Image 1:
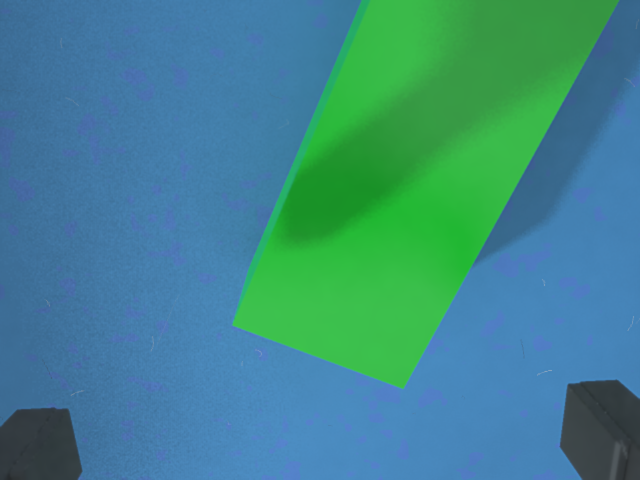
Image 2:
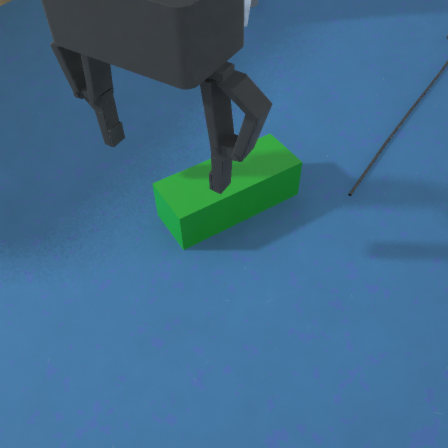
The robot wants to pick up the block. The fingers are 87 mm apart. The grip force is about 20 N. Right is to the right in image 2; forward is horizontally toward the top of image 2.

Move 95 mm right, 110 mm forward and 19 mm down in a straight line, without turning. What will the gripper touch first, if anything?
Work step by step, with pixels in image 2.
Path of the gripper's tip: (165, 162) to (279, 96)
Height above the table: 73 mm to 54 mm
Nothing is in the way.
Answer: Nothing
